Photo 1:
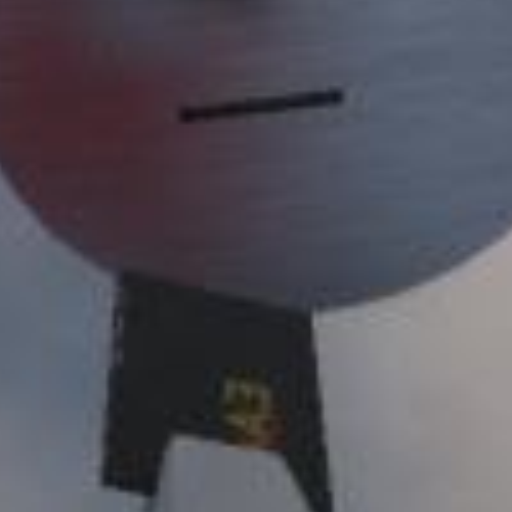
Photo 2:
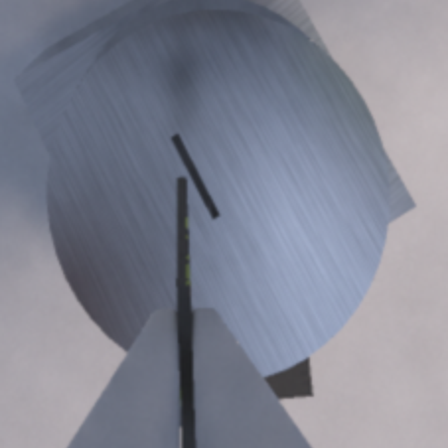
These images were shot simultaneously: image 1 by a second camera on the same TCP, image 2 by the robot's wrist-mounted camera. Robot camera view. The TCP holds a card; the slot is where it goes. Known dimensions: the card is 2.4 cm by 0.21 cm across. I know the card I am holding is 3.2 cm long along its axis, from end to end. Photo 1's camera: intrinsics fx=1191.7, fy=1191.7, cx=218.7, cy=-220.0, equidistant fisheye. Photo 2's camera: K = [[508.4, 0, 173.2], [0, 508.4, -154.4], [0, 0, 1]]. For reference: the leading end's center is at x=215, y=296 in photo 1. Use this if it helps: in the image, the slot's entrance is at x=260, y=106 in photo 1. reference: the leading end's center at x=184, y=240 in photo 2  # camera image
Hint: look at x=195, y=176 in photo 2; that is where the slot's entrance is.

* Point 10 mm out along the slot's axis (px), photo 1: x=263, y=145
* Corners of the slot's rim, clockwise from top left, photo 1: x=177, y=109, x=342, y=88, x=343, y=103, x=179, y=123
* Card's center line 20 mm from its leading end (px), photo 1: x=217, y=419
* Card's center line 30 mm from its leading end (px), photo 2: x=186, y=367
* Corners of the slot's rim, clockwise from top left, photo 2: x=170, y=137, x=178, y=132, x=220, y=215, x=212, y=220
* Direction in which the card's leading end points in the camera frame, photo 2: [0.01, 0.14, 0.99]
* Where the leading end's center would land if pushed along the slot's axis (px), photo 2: x=182, y=151
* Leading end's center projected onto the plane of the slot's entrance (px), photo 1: x=212, y=112
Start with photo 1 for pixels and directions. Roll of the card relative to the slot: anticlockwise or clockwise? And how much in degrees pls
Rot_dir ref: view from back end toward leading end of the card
Clockwise, 27°
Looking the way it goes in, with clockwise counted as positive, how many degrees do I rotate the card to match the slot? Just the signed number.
-27
